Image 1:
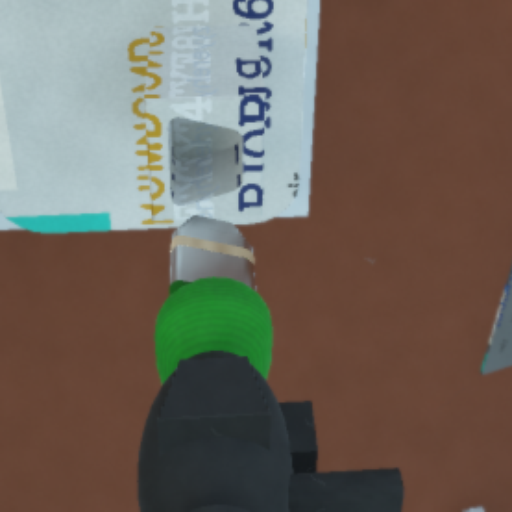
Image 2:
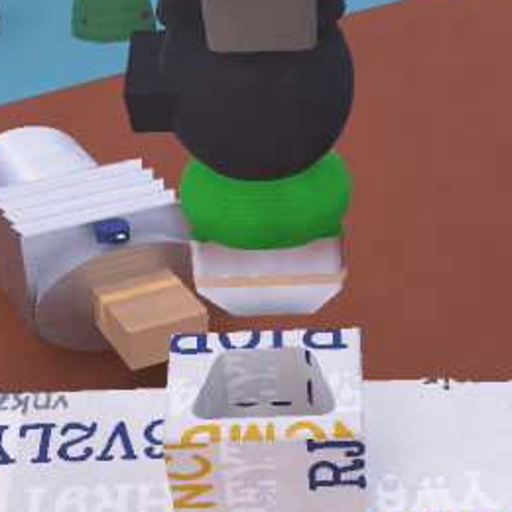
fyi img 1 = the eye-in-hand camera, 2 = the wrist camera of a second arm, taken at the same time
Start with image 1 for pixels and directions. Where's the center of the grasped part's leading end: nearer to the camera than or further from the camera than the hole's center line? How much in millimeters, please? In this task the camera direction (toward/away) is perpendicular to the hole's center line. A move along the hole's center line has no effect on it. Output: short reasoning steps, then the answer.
Image 1: tip at (212, 241), hole at (206, 162)
Image 2: tip at (273, 295), hole at (264, 381)
Let g be the gap along the axis, d the offset away from image 1's camera, and s the offset to the right in image 1
s ≈ 0.7 mm
In image 1 it looks 9.9 mm out along the axis: 0.65 g + 0.76 d = 9.9
In image 2 it looks 1.8 mm across the axis (right is positive): 1.0 d + 0.08 s = 1.8
Solving: g = 13.2 mm, d = 1.7 mm
Answer: 1.7 mm further

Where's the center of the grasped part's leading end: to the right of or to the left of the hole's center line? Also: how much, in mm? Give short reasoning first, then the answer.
Tip at (212, 241), hole at (206, 162)
Gap along the axis ≈ 13.1 mm
Pushed straight in, it lands at (211, 171)
Its miss has a component of 4.6 px to the right
Scale that way ≈ 6.91 px/mm
Offset = 4.6 / 6.91 = 0.7 mm
Answer: 0.7 mm right
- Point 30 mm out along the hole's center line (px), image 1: (209, 348)
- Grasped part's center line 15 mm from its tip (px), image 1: (214, 344)
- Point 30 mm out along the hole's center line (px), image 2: (246, 179)
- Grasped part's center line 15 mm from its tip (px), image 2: (265, 189)
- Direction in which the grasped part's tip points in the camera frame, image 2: [0.01, 0.69, 0.72]
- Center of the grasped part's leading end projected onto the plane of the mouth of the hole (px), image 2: (279, 376)
